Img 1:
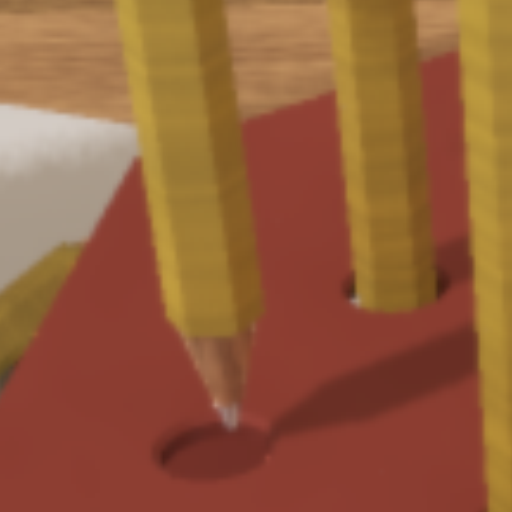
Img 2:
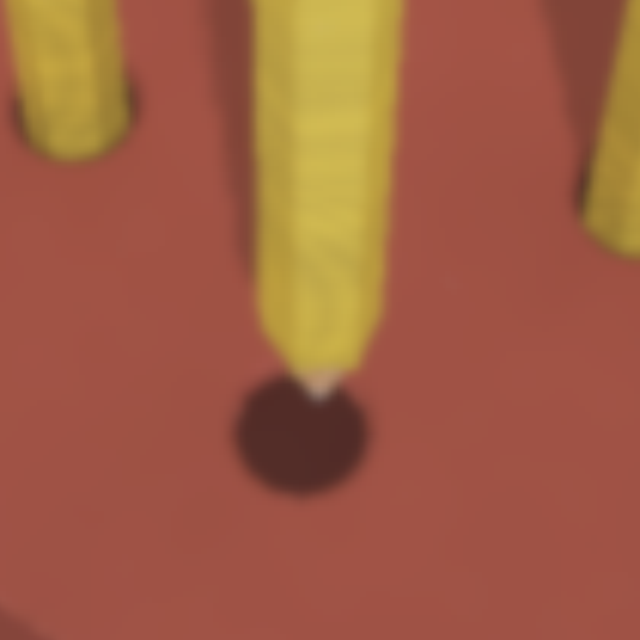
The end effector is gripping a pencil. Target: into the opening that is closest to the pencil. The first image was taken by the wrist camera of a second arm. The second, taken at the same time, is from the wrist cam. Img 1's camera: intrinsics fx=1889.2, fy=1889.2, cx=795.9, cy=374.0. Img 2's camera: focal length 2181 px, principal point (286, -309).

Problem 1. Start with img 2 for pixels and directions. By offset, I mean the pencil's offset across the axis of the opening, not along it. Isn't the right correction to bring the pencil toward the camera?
Yes
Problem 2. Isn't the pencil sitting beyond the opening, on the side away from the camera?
Yes
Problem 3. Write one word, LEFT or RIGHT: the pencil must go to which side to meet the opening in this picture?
LEFT
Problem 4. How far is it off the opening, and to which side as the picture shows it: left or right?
1 mm to the right
